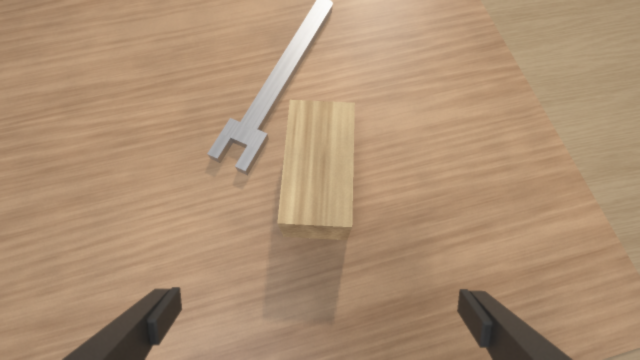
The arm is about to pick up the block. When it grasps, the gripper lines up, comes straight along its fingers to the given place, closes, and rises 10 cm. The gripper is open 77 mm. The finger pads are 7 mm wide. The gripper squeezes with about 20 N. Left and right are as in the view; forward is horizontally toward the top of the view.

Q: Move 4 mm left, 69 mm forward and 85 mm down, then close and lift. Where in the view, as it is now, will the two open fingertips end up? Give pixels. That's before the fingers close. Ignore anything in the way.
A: (245, 179) and (378, 180)

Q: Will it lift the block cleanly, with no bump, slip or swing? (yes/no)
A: no

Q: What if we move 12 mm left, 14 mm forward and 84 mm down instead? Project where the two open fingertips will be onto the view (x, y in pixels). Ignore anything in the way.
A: (222, 277) and (371, 278)

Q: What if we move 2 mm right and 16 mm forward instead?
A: (195, 242) and (456, 243)

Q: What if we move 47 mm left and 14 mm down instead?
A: (49, 300) and (293, 301)

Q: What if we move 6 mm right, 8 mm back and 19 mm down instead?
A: (219, 327) and (458, 329)

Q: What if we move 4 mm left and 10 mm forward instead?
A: (173, 262) and (439, 264)

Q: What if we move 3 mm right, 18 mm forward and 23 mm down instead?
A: (220, 248) and (435, 249)

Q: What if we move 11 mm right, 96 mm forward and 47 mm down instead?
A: (264, 101) and (417, 101)
